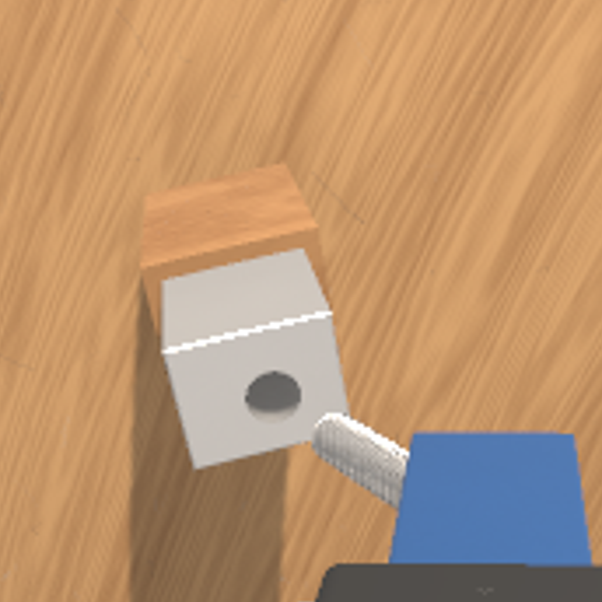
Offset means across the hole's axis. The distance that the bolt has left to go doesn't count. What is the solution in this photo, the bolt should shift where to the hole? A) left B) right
A
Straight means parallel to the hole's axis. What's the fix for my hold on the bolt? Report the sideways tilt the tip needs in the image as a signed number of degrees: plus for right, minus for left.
20°
